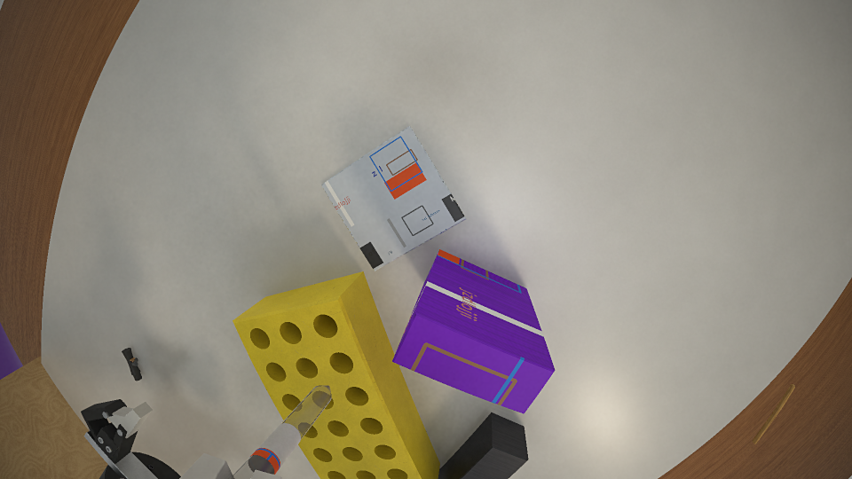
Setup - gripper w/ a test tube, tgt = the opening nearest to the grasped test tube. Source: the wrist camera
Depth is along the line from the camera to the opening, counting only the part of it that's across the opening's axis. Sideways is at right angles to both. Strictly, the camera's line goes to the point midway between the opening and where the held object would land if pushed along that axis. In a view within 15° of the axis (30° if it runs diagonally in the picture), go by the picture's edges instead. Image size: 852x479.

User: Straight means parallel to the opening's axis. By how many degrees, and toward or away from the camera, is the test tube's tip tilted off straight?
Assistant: 11 degrees, away from the camera.
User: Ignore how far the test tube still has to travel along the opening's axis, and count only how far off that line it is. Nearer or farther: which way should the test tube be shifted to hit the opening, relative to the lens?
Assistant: Farther
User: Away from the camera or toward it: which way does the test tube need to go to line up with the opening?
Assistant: away
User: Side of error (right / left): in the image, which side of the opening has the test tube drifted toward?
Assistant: Right
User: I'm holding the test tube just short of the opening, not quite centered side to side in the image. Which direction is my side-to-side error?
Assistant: Rightward.
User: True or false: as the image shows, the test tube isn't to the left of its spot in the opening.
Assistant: True
